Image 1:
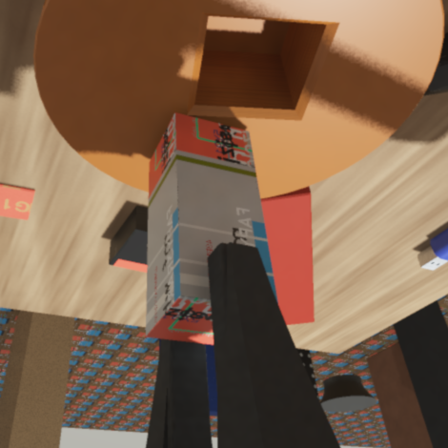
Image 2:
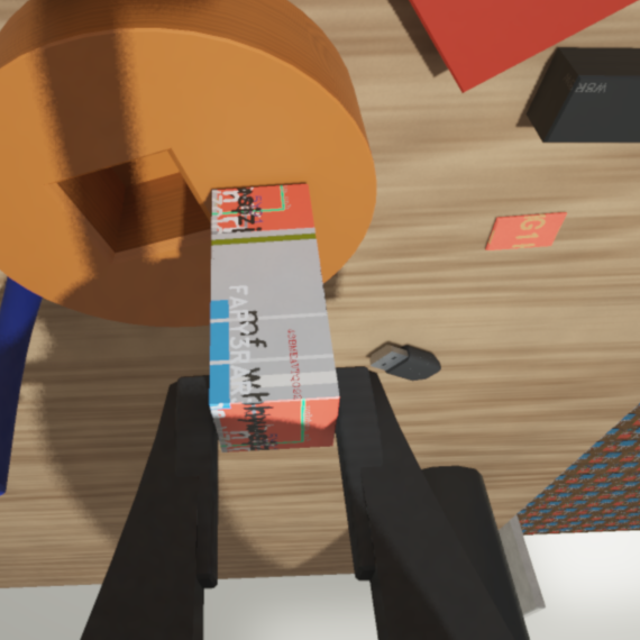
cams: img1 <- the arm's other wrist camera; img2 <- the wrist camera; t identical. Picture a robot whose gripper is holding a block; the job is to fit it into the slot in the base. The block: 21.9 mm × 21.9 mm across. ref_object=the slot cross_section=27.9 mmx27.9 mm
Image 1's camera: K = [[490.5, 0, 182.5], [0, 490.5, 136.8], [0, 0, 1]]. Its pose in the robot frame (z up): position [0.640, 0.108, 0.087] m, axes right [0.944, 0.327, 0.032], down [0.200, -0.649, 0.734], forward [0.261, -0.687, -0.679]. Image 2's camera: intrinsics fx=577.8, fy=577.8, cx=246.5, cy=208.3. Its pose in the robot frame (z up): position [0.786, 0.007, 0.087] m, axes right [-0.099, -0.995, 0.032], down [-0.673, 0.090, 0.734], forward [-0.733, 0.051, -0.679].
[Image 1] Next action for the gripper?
Roll the block 15 degrees counterclockwise, as seen from its back end. Shift the block 18.1 mm right and 23.7 mm towards the camera. Then slide it straight in.
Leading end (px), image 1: (197, 147)
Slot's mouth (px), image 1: (256, 72)
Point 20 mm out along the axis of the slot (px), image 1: (269, 130)
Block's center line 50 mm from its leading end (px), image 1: (209, 319)
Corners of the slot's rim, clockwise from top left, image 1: (209, 21), (328, 29), (296, 115), (194, 110)
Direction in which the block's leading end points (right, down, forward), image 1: [-0.03, -0.73, 0.68]
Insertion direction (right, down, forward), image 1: [-0.03, -0.73, 0.68]
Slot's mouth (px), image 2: (138, 212)
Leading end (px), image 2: (262, 218)
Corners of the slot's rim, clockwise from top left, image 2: (54, 189), (166, 156), (213, 234), (114, 259)
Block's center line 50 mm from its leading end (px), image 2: (275, 422)
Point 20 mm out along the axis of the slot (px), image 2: (129, 281)
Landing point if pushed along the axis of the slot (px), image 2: (262, 215)
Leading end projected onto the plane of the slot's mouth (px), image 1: (197, 144)
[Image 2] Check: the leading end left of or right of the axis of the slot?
Right
